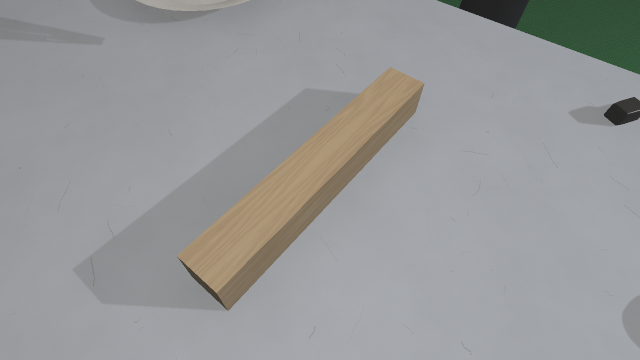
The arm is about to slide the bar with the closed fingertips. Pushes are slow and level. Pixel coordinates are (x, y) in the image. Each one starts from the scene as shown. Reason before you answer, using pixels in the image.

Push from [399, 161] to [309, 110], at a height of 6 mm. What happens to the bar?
Center of mass: [323, 167]
Looking along the push, its line passes 45 mm right of the center of mass.
Pushing on the right turns it counterclockwise.
Answer: It slides, and turns counterclockwise by about 35° (seen from above).

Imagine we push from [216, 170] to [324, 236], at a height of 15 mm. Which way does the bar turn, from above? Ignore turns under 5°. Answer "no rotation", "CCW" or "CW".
Center of mass: [323, 167]
Looking along the push, its line passes 43 mm right of the center of mass.
Pushing on the right turns it counterclockwise.
Answer: CCW
